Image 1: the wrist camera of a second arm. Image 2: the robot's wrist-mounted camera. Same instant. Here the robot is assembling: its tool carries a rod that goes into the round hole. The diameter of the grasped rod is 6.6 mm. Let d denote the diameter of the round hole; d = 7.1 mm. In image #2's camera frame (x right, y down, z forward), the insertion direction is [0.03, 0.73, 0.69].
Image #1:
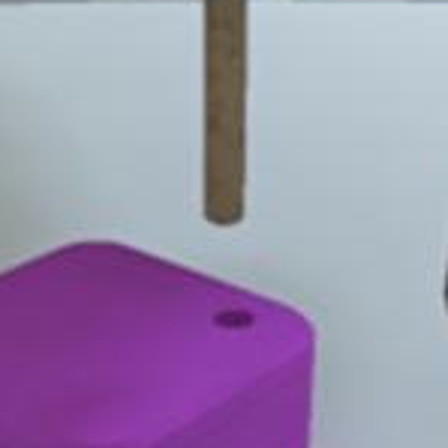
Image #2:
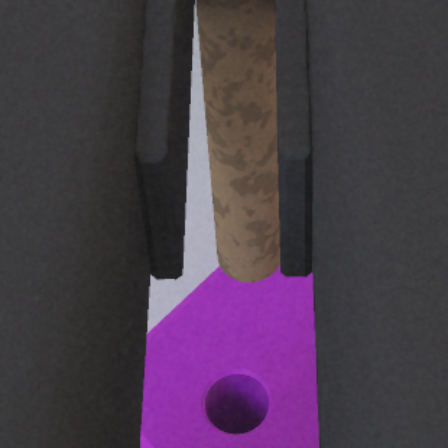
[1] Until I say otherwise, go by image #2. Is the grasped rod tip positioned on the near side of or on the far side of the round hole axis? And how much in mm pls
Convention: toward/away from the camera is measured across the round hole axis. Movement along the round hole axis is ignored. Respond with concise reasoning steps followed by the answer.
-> Image #2: tip at [249, 258], round hole at [236, 401]
Image #1: tip at [223, 220], round hole at [233, 317]
Let g be the gap along the axis, d the offset away from image #2's camera, and s the offset to the right in image #2
s ≈ 2.4 mm
In image #2 it looks 13.6 mm out along the axis: 0.47 g + 0.88 d - 0.01 s = 13.6
In image #1 it looks 15.2 mm out along the axis: 0.88 g - 0.46 d - 0.06 s = 15.2
Solving: g = 20.0 mm, d = 4.8 mm
So: 4.8 mm to the far side
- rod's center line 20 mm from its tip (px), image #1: [225, 98]
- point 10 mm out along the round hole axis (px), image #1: [234, 263]
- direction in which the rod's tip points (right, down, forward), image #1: [0.00, 0.88, 0.47]
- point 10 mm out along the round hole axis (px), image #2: [233, 354]
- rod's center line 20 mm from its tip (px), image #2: [243, 134]
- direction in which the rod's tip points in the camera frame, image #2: [0.03, 0.73, 0.69]
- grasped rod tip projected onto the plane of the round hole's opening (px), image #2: [255, 359]
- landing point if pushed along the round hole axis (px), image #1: [222, 332]
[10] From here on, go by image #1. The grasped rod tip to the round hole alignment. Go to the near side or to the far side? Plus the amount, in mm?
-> 5.2 mm to the far side
